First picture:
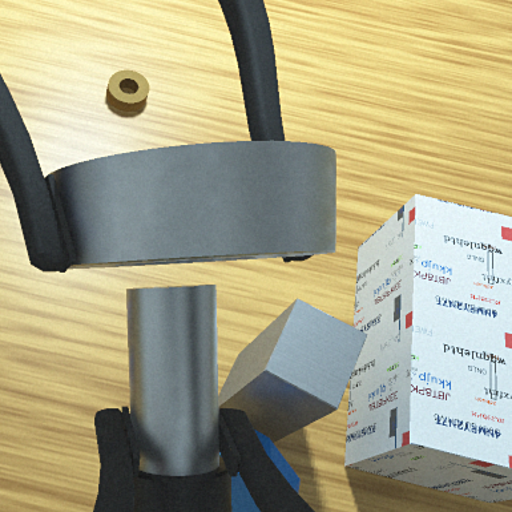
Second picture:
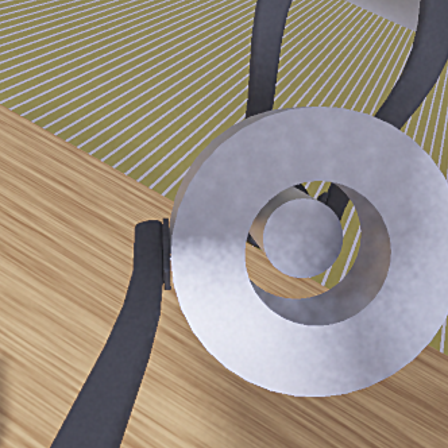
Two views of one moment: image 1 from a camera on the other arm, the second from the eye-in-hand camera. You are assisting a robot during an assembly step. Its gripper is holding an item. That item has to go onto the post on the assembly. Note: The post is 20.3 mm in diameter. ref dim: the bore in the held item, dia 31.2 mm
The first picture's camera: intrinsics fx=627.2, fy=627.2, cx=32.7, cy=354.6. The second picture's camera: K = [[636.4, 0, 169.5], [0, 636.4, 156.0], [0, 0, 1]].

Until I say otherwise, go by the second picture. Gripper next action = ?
It's lined up and straight, so push it straight on.
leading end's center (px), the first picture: (184, 261)
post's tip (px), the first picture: (170, 286)
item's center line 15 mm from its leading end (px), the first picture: (182, 194)
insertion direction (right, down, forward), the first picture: [0.05, 0.99, 0.11]
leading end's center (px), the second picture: (297, 235)
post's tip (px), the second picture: (303, 238)
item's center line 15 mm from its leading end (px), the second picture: (312, 249)
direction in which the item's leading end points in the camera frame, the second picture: [-0.02, -0.07, 1.00]
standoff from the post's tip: 5.5 mm
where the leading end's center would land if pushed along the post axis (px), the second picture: (292, 231)
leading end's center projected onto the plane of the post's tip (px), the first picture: (184, 286)

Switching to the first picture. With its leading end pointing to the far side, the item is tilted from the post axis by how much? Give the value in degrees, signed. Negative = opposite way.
0
